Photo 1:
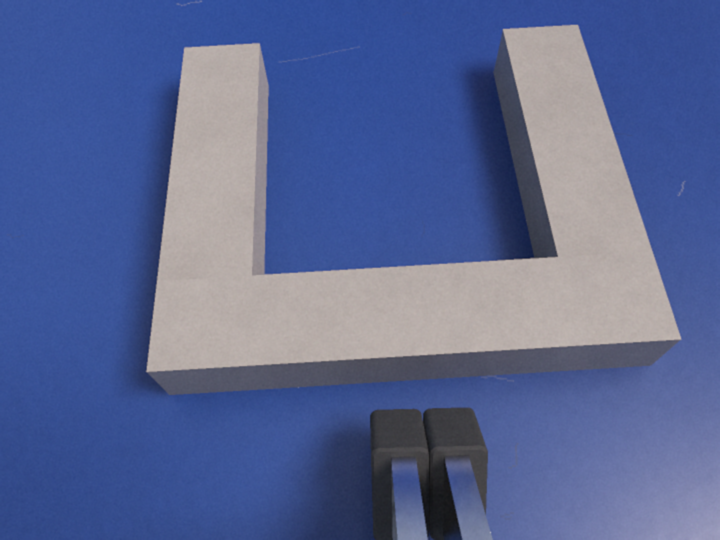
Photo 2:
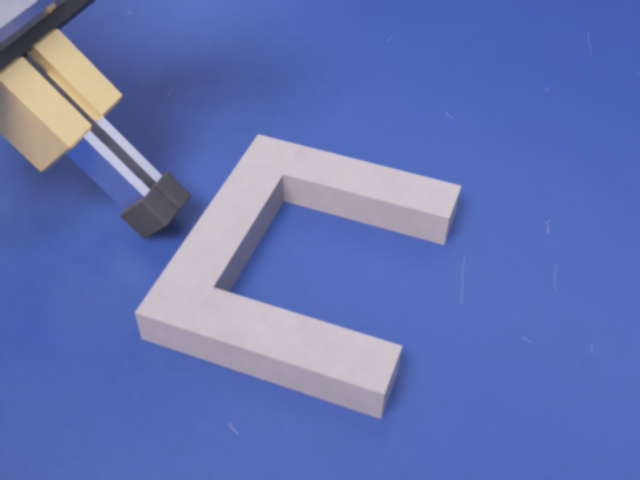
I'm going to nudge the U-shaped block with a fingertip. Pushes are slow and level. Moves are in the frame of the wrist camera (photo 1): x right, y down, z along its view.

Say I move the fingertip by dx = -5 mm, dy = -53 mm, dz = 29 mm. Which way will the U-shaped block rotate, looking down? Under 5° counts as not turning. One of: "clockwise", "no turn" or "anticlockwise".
no turn

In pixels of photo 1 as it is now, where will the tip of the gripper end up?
[389, 202]

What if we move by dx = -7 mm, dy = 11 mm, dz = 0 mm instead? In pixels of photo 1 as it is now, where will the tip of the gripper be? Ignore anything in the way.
[387, 503]
